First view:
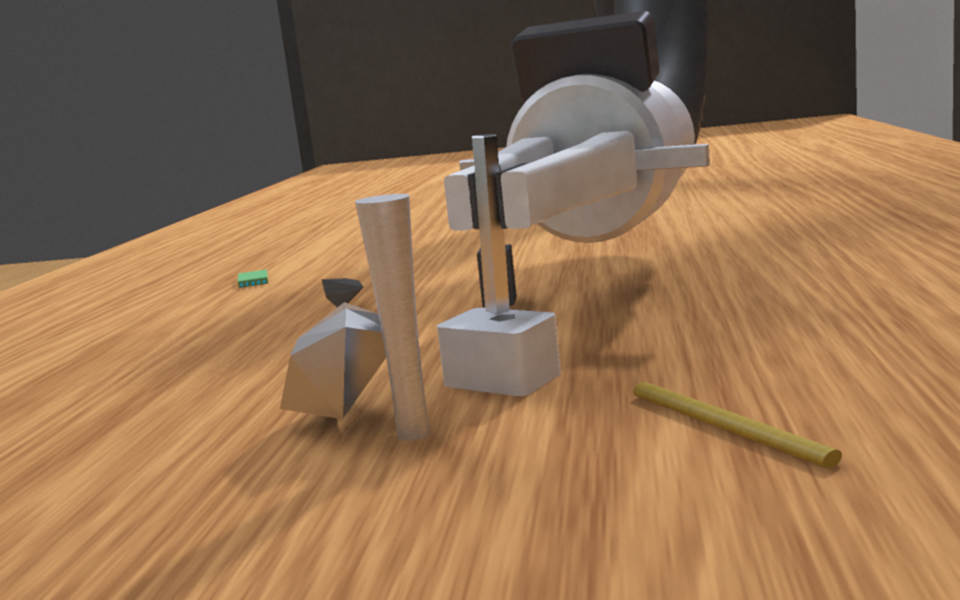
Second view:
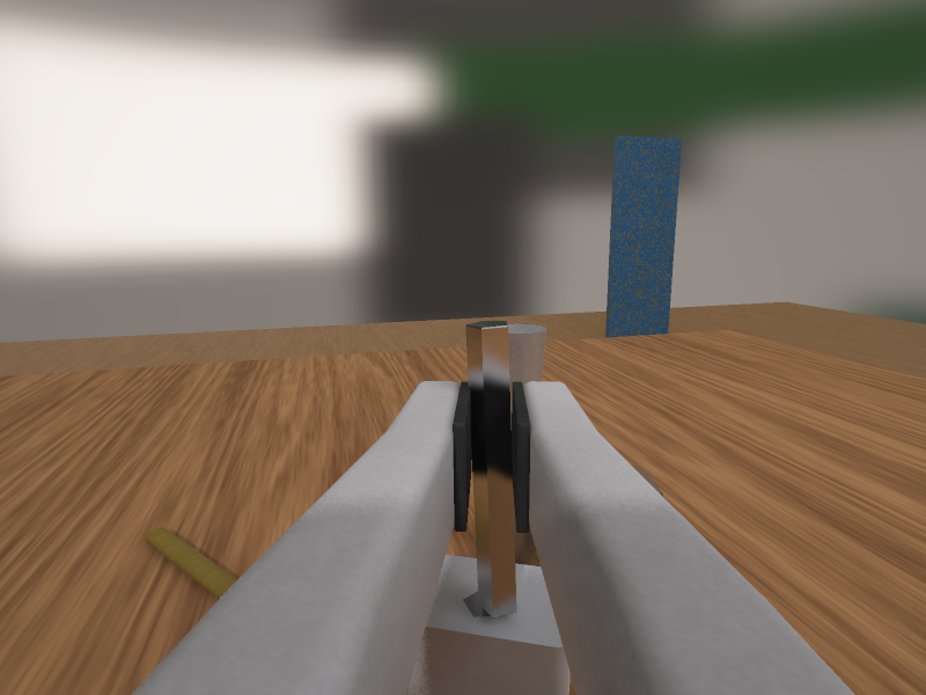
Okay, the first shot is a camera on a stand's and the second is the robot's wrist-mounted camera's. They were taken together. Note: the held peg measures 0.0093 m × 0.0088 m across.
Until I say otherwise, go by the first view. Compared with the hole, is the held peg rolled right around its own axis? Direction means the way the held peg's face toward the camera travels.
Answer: Yes
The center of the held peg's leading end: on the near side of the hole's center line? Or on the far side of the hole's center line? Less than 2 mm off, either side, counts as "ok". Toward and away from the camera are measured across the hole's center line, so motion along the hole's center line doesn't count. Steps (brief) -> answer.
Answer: The first view: leading end at [497, 310], hole at [503, 317]
The second view: leading end at [499, 605], hole at [485, 603]
Let g be the gap along the axis, d the offset away from the first view's camera, and s the offset to the right in the first view
s ≈ -1.7 mm
In the first view it looks 3.0 mm out along the axis: 0.97 g + 0.26 d = 3.0
In the second view it looks -0.4 mm out along the axis: 0.79 g - 0.55 d - 0.25 s = -0.4
Solving: g = 1.9 mm, d = 4.3 mm
So: Far side
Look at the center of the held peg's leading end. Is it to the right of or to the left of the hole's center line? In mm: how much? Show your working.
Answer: Leading end at [497, 310], hole at [503, 317]
Gap along the axis ≈ 1.9 mm
Pushed straight in, it lands at [498, 315]
Its miss has a component of 4.4 px left
Scale that way ≈ 2.6 px/mm
Offset = 4.4 / 2.6 = 1.7 mm
So: 1.7 mm left
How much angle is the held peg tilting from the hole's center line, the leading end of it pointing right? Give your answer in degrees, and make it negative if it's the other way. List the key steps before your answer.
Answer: Leading end at [497, 310]
50 mm back along its center line: [488, 181]
If it were straight, that would be at [484, 181]
The difference has a component of 4.2 px right
At about 2.68 px/mm, that's 4.2 / 2.68 = 1.6 mm
Its upper end leans asin(1.6 / 50) = 2° that way, so its leading end points left
So: -2
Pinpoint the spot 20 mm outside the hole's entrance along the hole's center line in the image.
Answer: [497, 266]
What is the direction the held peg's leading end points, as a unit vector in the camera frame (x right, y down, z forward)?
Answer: [0.08, 0.96, 0.26]
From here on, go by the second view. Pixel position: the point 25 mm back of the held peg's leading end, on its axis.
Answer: [495, 508]
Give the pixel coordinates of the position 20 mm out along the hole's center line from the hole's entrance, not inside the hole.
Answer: [485, 528]
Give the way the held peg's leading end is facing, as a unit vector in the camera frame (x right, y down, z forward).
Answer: [0.05, 0.98, 0.21]
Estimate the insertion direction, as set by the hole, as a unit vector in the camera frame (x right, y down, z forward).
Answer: [0.01, 0.98, 0.21]
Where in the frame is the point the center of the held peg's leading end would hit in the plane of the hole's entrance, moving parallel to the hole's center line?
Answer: [499, 612]
